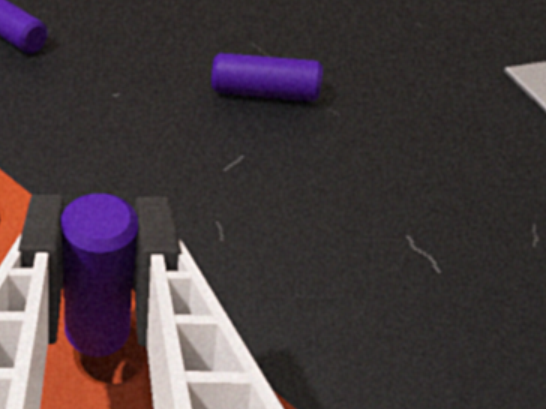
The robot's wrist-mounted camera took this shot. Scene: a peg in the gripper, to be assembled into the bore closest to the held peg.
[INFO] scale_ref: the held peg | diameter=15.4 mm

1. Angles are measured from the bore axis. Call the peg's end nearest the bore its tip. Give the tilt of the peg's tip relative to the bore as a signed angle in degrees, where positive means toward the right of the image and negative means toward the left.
-6°

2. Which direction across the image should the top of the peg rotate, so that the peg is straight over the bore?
Left

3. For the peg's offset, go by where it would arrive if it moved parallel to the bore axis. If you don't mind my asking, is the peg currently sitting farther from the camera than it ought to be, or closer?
farther

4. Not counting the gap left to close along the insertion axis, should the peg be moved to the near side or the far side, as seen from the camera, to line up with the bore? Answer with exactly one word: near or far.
near
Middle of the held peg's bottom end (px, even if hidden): [96, 330]
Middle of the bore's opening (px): [112, 348]
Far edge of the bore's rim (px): [107, 319]
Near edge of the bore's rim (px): [117, 380]
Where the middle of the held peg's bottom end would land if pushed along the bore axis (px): [98, 341]
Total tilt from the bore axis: 6 degrees
